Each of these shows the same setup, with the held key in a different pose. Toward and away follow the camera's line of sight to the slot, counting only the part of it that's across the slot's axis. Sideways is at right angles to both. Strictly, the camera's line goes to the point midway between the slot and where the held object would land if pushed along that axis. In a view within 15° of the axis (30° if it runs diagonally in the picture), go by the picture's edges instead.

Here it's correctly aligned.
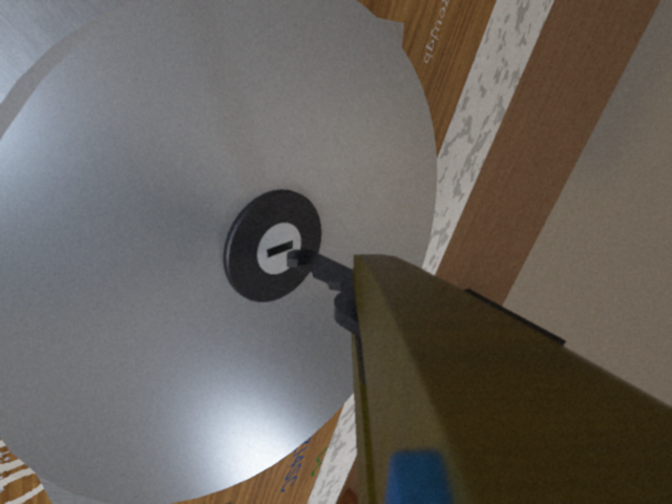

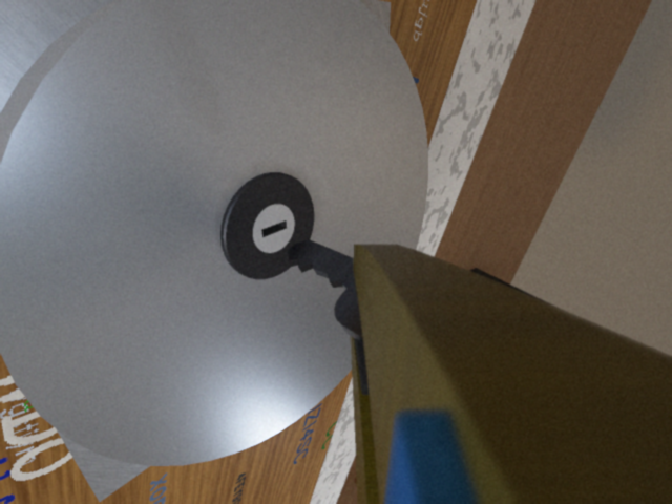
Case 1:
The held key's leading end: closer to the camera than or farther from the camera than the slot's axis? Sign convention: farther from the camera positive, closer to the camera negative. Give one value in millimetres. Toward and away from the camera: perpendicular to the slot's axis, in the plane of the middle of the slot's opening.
-1

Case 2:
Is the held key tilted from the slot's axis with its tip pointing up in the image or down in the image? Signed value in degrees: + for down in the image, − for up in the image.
0.6

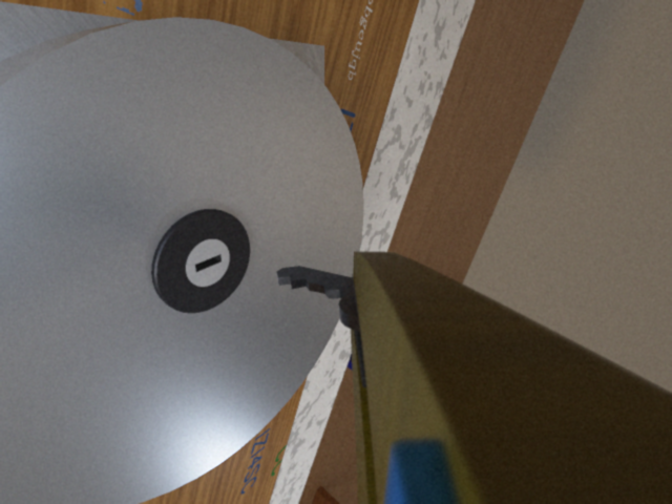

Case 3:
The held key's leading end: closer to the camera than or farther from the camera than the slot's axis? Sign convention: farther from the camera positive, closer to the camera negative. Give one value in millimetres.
1

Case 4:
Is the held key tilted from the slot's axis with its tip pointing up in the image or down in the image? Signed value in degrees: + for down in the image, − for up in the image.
7.2

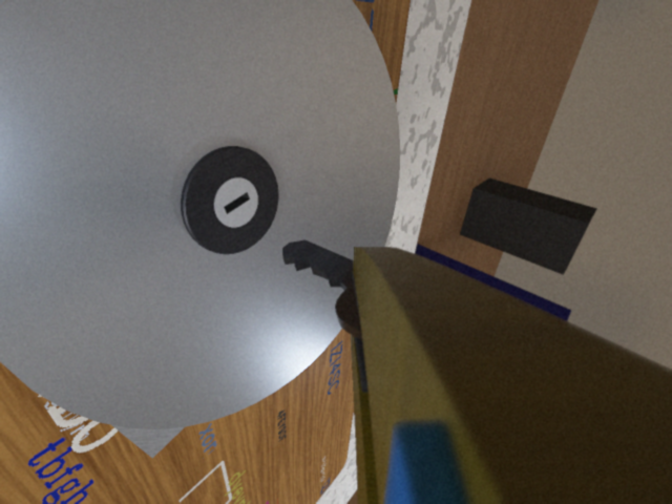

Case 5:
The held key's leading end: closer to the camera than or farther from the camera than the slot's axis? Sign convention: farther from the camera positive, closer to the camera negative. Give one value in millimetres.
3

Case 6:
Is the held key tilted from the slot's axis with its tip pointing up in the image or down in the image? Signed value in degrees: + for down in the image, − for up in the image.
-1.3

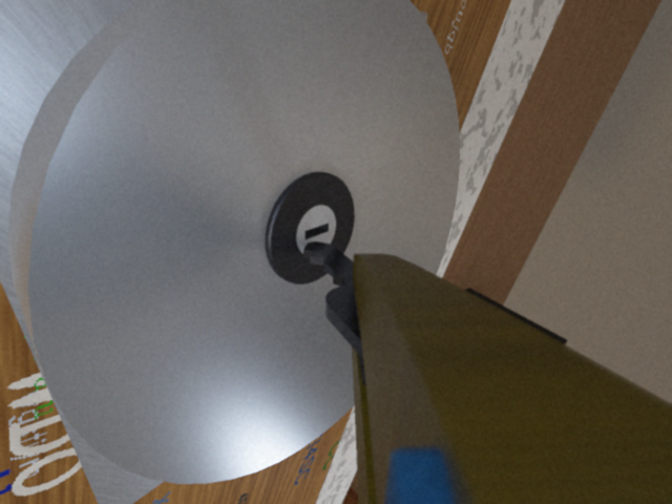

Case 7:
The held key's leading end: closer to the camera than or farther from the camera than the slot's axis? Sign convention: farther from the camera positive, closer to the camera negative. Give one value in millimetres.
0

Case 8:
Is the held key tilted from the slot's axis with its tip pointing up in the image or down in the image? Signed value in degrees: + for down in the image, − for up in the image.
-9.3

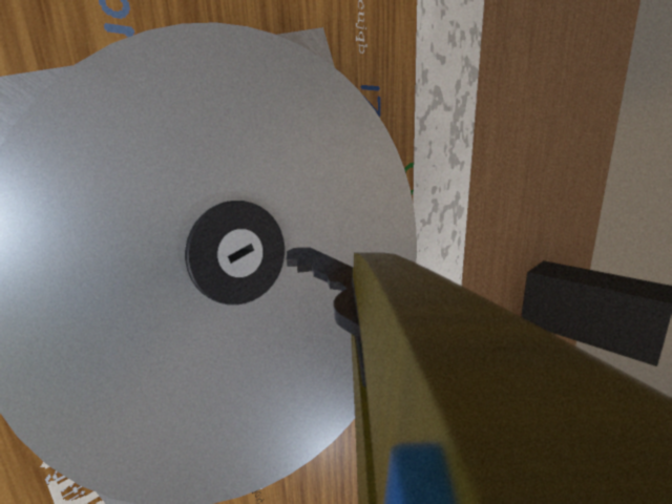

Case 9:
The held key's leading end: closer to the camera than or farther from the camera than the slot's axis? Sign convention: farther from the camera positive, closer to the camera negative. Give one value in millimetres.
3

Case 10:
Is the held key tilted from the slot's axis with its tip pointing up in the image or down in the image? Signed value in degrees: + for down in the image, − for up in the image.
-12.7

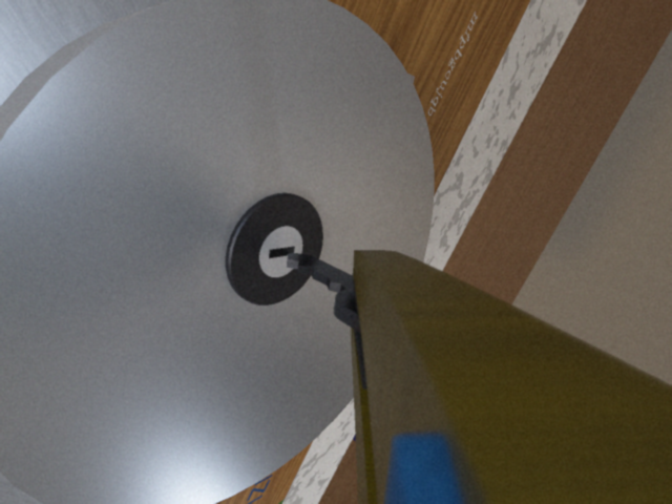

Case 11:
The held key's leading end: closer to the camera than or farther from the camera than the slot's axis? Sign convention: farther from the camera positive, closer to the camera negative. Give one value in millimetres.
0

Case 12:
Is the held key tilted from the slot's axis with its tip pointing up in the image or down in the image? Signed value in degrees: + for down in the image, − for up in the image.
0.0

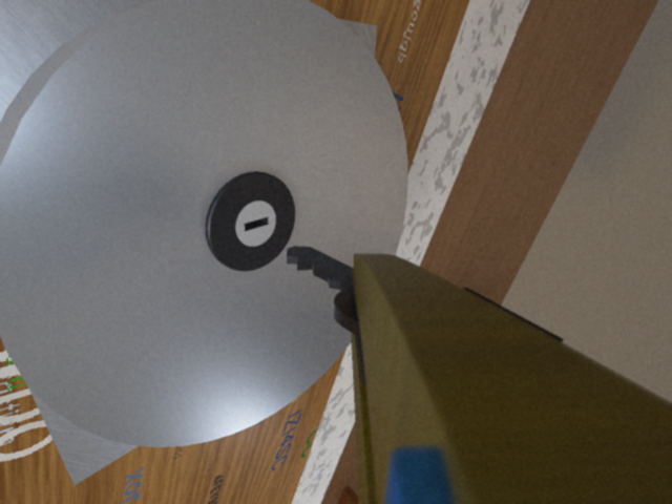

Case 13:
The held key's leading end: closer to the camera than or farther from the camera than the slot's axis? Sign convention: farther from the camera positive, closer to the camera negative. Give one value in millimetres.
-3

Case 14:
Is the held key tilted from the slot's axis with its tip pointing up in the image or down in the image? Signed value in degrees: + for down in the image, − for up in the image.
-1.4
